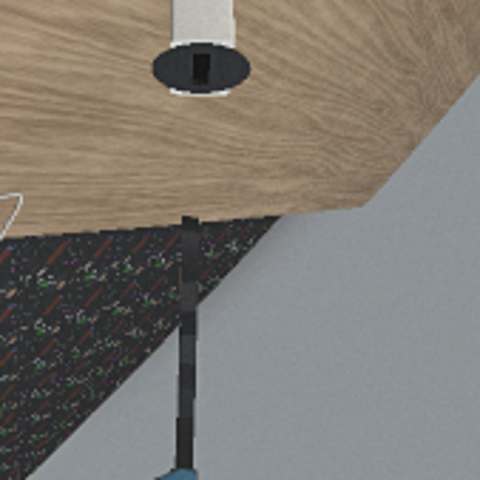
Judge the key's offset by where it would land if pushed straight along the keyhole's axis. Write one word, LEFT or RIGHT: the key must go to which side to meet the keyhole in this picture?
RIGHT
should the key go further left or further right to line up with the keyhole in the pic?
further right
